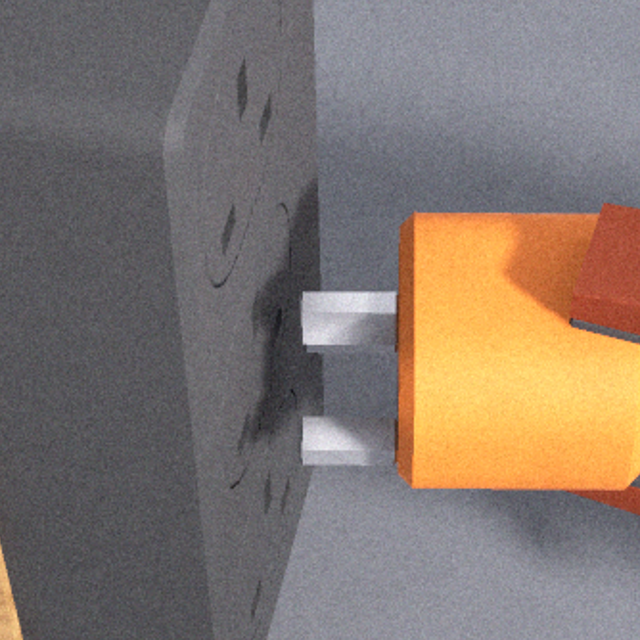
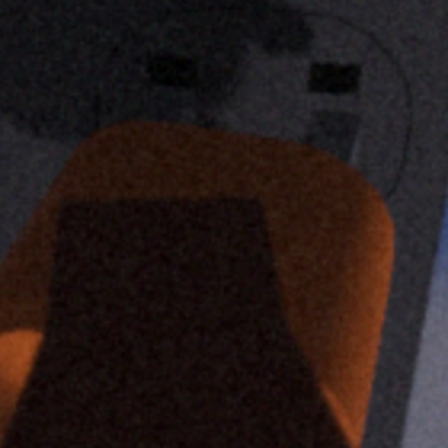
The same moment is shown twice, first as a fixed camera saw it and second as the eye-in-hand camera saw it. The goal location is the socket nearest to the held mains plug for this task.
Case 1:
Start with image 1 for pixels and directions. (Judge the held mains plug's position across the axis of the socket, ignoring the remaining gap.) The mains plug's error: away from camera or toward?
Toward the camera.

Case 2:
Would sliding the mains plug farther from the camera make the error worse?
No

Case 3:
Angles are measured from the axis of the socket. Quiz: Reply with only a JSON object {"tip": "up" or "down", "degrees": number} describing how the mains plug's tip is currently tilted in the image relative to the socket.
{"tip": "down", "degrees": 9}

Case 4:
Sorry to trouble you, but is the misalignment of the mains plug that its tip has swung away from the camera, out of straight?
No

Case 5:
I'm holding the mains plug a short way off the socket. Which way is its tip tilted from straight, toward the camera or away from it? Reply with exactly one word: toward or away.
toward
